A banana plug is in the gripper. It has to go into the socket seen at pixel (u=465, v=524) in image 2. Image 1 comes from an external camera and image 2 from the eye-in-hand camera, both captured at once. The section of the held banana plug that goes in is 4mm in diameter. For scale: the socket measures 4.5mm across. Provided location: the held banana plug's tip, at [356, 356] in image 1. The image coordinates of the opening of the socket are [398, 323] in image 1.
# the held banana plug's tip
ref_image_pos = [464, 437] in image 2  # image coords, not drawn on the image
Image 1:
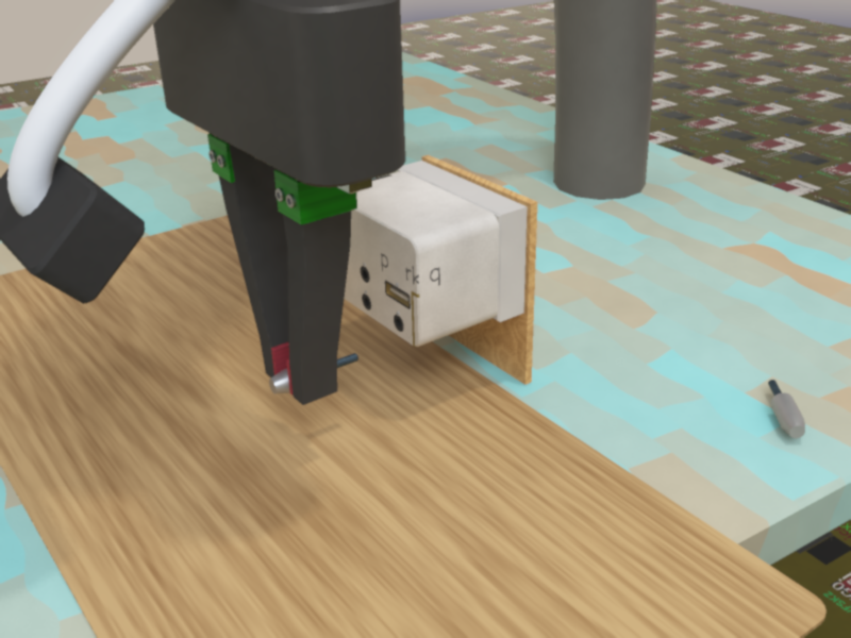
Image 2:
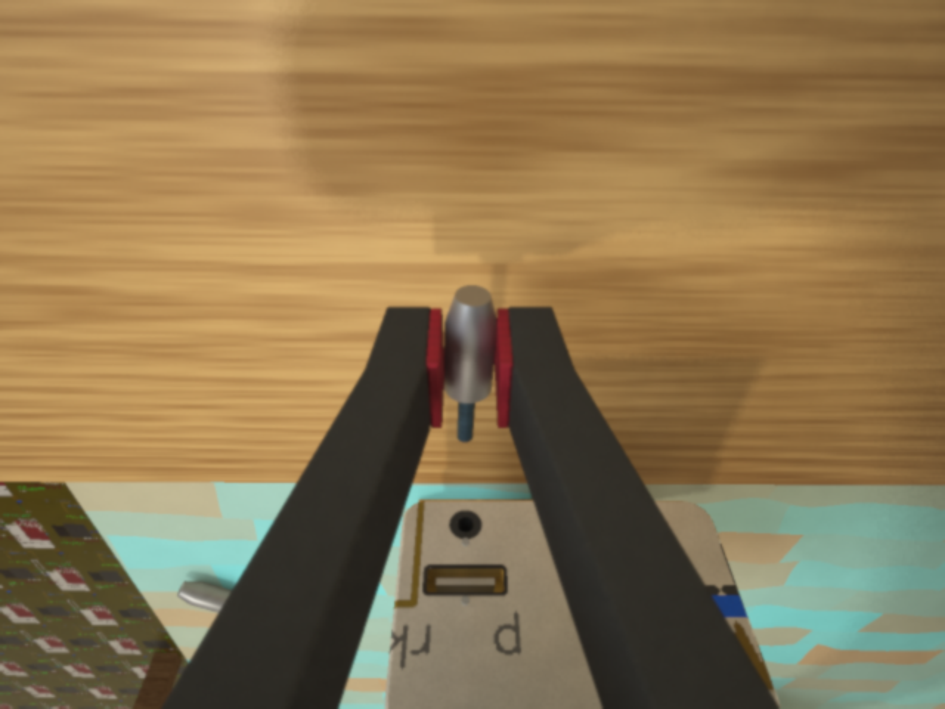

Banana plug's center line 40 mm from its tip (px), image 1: [278, 384]
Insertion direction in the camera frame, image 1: [0.81, -0.30, 0.51]
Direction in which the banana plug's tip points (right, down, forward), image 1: [0.82, -0.29, 0.49]
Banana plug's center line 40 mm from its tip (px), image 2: [472, 306]
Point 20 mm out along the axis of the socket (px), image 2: [465, 478]
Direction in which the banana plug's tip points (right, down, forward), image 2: [-0.05, 0.74, 0.67]
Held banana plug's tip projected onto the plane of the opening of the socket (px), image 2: [464, 494]
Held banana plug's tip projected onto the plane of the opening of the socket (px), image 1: [399, 340]
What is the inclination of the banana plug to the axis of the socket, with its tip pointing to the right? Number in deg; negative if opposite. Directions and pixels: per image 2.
-2
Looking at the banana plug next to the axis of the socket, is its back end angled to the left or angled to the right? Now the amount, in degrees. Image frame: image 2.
Right, 2 degrees
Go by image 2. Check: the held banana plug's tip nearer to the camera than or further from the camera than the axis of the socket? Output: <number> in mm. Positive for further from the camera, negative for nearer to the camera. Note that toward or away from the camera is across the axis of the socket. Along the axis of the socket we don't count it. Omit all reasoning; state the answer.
9
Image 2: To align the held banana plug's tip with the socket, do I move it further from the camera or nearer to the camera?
Nearer
